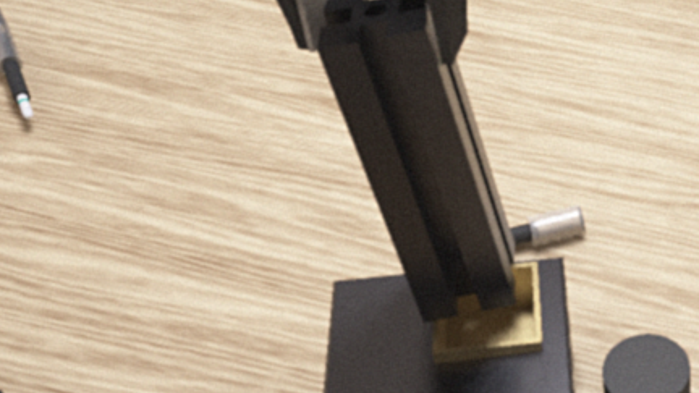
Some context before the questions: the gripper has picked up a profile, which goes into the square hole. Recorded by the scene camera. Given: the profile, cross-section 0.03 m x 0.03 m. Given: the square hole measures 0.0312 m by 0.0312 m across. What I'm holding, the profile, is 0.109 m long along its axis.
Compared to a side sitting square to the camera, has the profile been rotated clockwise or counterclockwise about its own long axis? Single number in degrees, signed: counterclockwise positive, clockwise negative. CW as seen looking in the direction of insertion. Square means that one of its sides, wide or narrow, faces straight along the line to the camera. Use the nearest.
-13

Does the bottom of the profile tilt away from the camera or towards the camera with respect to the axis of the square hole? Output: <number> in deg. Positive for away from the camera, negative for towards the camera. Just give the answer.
-6

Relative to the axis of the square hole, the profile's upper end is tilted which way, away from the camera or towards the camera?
Away

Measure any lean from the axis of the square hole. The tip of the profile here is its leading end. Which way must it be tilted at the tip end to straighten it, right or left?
left

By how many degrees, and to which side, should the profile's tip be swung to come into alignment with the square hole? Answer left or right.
7 degrees, left

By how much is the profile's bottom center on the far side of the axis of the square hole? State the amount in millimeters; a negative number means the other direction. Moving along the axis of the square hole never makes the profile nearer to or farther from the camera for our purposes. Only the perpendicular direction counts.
9.0

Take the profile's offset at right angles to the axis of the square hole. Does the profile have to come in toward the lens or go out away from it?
in

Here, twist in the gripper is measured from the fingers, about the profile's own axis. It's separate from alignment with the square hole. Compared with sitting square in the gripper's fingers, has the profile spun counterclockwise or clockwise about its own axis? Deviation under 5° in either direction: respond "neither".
Counterclockwise
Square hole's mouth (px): (486, 306)
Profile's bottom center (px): (470, 281)
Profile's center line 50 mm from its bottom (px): (430, 168)
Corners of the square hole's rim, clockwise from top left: (438, 275), (532, 265), (536, 338), (437, 349)
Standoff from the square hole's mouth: 3.5 mm
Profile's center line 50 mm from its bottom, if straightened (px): (451, 174)
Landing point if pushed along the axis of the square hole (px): (471, 288)
